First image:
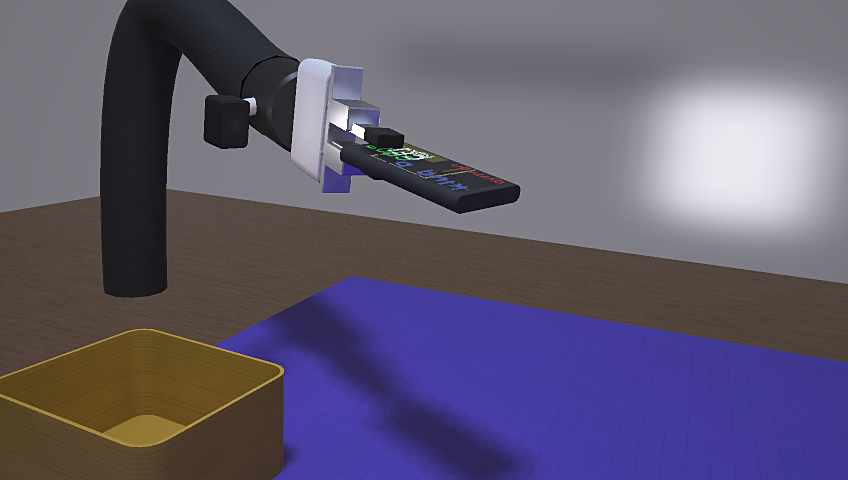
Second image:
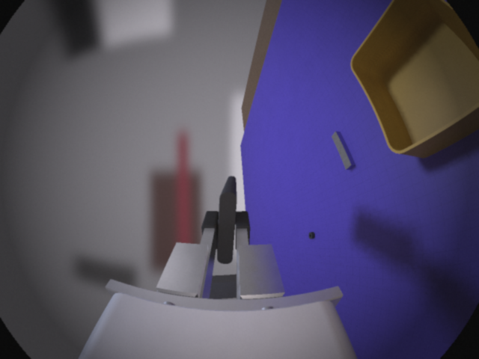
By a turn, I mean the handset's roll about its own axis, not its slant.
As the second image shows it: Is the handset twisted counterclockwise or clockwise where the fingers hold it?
clockwise
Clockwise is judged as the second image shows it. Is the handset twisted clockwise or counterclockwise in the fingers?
clockwise
